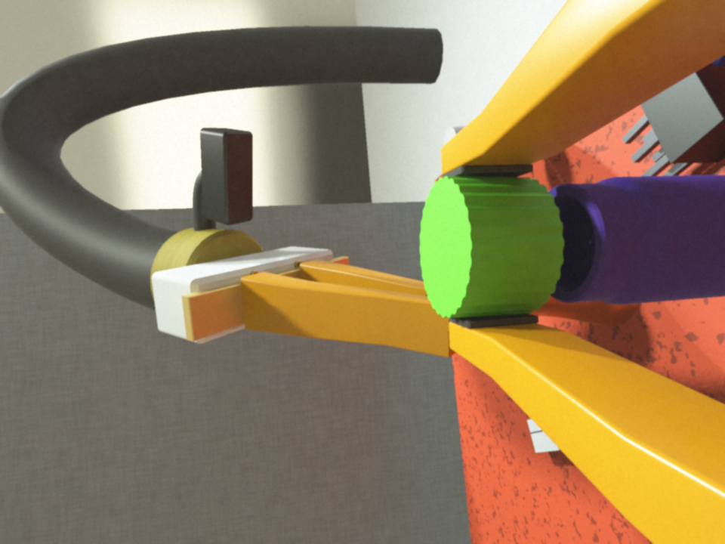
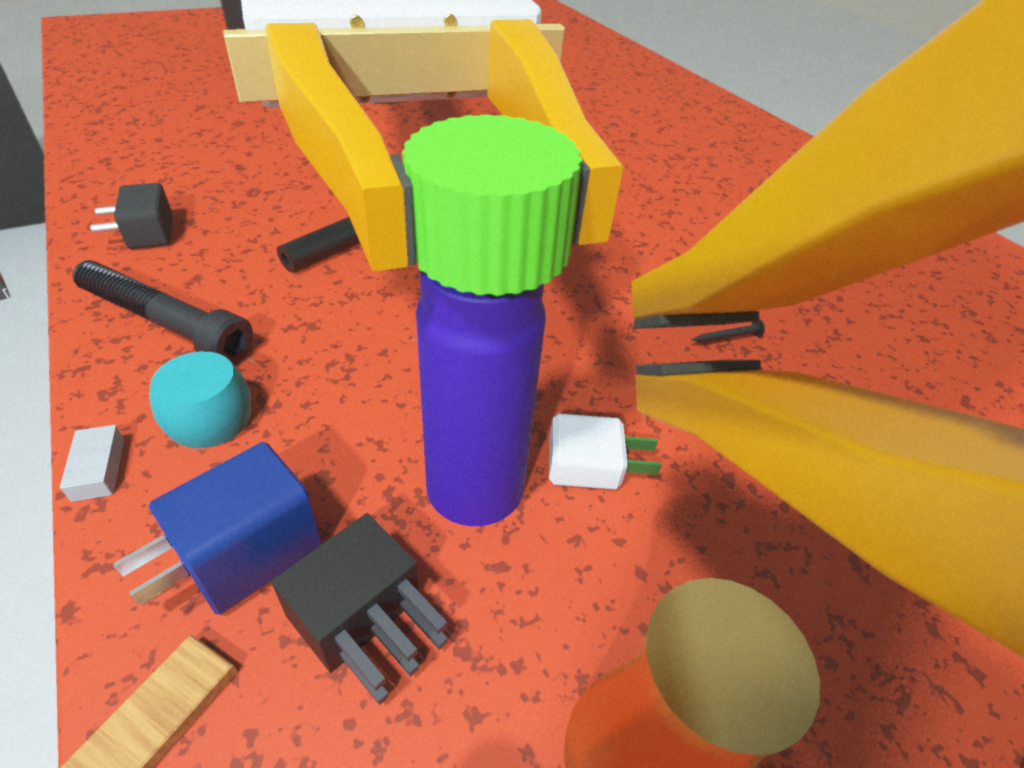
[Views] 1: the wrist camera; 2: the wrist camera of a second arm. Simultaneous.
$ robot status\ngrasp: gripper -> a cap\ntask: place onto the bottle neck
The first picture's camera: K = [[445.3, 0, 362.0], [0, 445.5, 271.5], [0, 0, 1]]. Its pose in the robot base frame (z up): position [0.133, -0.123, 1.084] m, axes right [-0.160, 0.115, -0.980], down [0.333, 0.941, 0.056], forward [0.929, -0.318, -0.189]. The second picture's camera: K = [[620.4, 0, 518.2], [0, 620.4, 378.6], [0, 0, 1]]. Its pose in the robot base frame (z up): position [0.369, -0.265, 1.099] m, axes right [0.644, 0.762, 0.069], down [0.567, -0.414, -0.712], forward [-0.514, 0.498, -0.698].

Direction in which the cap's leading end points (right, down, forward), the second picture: [-0.05, 0.71, 0.71]
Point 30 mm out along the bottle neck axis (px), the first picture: [471, 248]
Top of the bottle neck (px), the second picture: [483, 262]
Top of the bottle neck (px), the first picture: [560, 243]
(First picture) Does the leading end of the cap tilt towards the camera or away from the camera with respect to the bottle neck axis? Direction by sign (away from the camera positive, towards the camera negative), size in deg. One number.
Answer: 0
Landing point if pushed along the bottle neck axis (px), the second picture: [490, 275]
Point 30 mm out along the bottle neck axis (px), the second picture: [486, 164]
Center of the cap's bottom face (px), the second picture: [491, 246]
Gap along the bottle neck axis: 10 mm
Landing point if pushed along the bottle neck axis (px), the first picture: [548, 244]
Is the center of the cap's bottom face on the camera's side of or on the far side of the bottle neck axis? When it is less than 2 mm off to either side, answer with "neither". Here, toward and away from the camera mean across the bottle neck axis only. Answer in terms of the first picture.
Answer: Far side
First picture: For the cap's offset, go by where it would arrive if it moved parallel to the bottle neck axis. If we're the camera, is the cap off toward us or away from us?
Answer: away from us
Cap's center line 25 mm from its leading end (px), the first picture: [448, 247]
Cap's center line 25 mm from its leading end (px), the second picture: [492, 159]
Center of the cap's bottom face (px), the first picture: [521, 246]
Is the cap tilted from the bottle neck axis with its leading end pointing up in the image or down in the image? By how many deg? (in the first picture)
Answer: Down, 1°
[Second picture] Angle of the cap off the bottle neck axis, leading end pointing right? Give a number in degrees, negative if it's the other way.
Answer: 1
